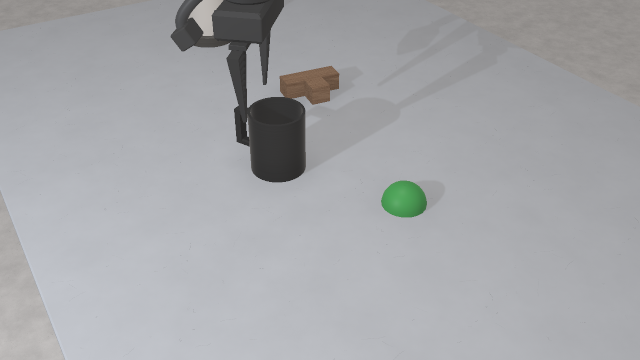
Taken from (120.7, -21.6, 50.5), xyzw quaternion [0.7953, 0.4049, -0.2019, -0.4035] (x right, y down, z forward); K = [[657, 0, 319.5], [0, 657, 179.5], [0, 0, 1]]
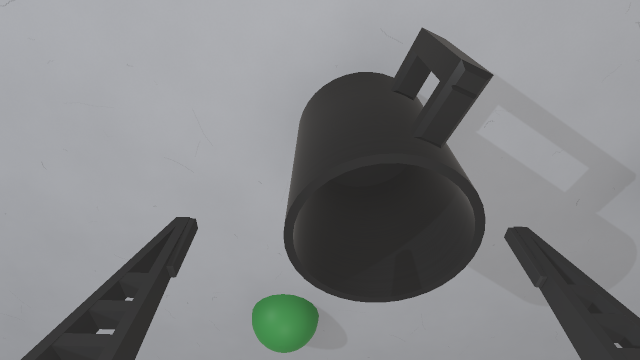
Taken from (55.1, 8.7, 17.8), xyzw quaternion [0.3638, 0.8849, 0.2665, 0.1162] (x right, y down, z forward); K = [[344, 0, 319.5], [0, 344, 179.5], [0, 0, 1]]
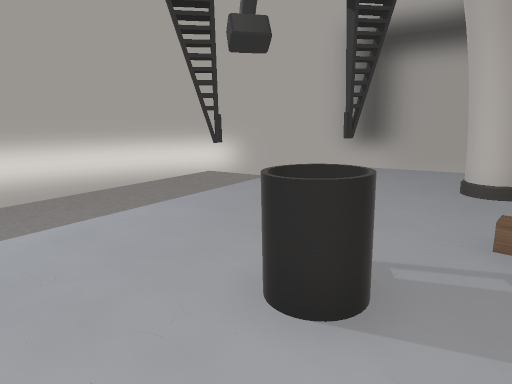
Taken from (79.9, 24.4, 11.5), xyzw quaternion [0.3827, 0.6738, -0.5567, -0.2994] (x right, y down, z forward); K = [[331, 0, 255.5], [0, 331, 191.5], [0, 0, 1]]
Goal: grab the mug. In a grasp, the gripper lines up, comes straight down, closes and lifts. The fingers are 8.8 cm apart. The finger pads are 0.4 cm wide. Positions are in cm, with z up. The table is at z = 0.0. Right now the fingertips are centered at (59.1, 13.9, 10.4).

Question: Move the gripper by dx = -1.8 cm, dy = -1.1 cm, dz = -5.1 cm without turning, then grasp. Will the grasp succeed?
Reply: Yes.
